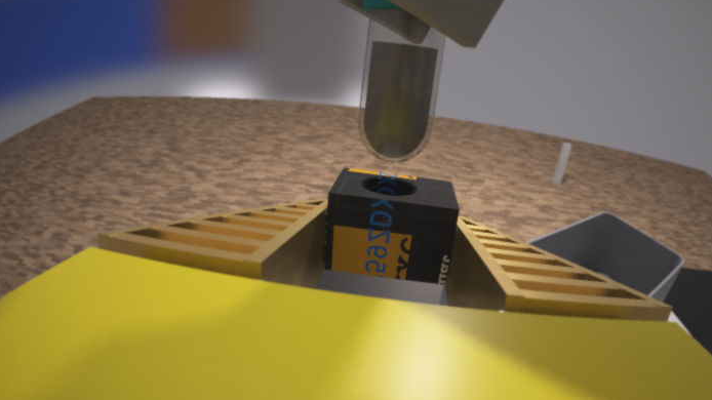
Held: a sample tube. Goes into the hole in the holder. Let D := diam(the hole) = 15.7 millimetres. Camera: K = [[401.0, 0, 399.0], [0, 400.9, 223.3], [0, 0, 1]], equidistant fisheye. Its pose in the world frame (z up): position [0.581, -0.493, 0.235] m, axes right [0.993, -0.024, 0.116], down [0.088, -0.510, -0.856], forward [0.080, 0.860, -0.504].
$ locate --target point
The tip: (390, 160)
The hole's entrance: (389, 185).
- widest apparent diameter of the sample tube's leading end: 14 px
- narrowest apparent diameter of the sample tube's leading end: 4 px
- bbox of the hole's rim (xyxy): [362, 176, 415, 195]
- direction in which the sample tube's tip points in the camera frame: [-0.12, 0.91, 0.40]
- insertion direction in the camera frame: [-0.13, 0.91, 0.40]
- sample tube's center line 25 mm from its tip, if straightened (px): (407, 32)
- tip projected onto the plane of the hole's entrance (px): (381, 235)

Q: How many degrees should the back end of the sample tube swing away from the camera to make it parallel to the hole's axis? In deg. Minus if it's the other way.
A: 0

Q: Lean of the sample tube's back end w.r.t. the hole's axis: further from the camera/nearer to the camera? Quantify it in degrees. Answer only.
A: 0°

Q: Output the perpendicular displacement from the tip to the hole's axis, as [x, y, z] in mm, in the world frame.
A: [2.1, 33.2, -3.8]

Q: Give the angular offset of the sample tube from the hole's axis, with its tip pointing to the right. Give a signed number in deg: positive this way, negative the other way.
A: 0

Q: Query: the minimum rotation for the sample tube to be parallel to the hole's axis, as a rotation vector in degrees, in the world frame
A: [0, 0, 0]

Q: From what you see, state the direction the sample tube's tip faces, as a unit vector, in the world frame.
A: [-0.01, -0.11, -0.99]

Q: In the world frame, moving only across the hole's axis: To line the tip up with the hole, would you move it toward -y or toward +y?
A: +y

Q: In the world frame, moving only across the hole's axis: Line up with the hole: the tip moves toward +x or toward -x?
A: +x

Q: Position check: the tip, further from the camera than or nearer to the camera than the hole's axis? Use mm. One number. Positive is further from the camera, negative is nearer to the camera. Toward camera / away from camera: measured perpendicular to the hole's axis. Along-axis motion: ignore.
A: -33.5

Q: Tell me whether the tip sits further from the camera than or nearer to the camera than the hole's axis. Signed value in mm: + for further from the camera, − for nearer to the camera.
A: -33.5
